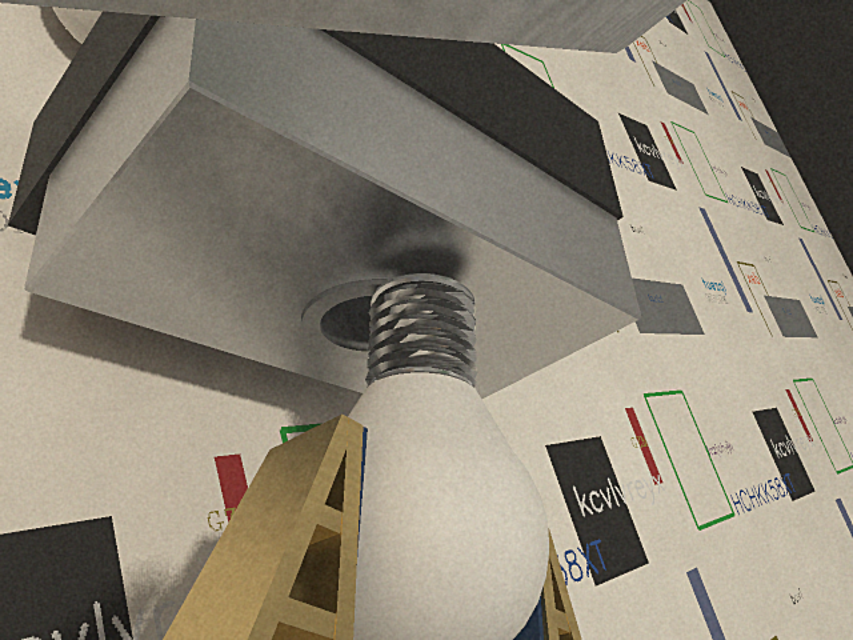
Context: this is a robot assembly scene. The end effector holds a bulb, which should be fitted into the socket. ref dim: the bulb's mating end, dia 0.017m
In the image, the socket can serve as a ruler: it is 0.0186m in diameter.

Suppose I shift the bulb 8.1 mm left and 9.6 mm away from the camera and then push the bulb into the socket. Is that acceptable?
No. Swing the bulb's rear end 5.1° right, pivoting on its leading end. Then make that move, and slide it straight in.
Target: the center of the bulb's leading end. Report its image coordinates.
(423, 300)
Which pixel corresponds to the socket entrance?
(374, 325)
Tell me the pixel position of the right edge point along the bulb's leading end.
(471, 300)
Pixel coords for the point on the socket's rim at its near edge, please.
(371, 295)
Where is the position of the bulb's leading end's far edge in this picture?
(423, 324)
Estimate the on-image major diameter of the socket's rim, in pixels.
109 px
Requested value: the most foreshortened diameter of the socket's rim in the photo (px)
55 px
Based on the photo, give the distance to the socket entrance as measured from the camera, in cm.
13.2 cm
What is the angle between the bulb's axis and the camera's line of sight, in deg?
58.1°
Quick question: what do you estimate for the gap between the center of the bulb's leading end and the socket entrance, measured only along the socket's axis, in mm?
1.7 mm
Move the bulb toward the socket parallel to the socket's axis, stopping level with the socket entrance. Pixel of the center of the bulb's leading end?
(422, 291)
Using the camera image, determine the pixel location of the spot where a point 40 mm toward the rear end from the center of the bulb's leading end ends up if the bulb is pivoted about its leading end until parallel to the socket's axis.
(445, 556)
